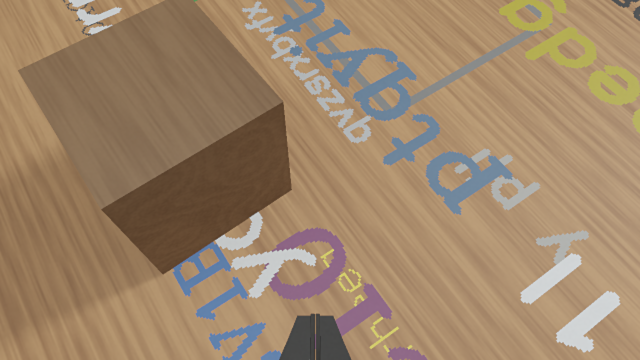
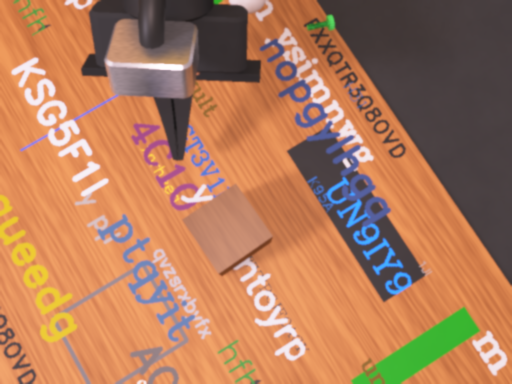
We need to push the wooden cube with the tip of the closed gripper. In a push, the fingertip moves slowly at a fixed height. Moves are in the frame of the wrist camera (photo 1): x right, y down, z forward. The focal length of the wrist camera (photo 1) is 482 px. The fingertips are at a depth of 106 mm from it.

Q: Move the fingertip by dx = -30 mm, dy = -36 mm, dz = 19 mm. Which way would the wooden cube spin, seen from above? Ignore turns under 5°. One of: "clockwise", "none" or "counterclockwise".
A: none

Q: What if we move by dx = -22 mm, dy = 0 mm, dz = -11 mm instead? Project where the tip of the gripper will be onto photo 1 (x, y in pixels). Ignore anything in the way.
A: (203, 348)
